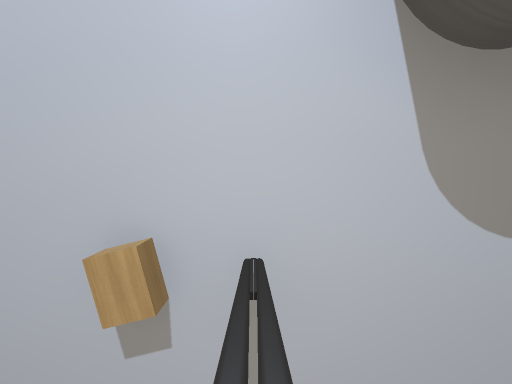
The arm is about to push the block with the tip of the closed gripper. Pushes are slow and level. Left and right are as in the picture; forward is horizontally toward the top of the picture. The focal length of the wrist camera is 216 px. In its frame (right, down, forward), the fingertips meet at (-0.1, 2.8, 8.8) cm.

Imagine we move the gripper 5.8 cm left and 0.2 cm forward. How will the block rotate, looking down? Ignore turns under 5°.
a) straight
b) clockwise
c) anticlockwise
c
